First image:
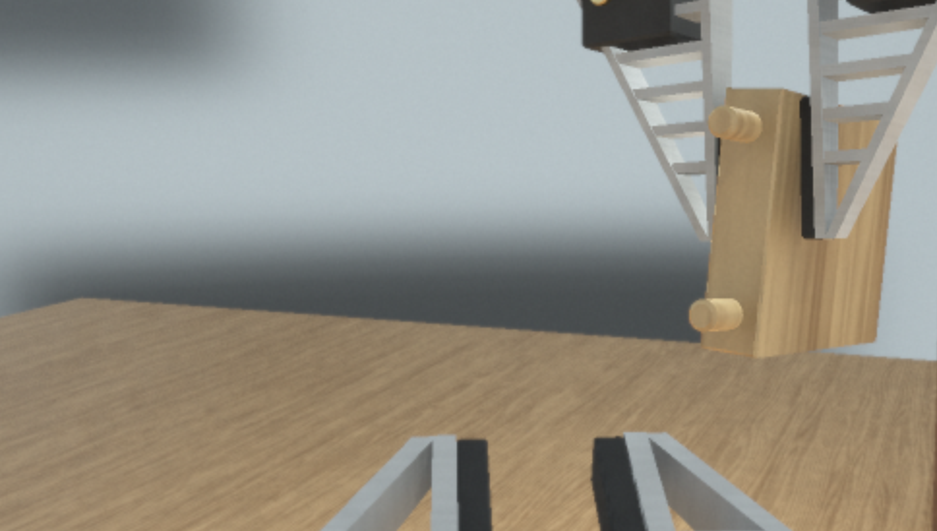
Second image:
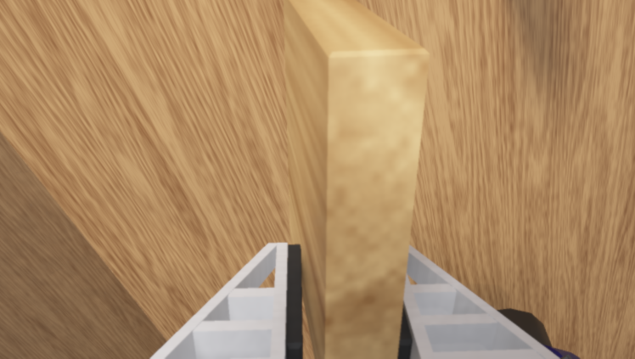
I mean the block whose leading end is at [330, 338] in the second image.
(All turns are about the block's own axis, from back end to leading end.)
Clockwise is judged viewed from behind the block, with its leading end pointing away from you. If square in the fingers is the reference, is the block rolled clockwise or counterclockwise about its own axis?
Counterclockwise

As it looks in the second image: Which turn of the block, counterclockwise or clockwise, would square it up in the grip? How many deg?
7.1° clockwise
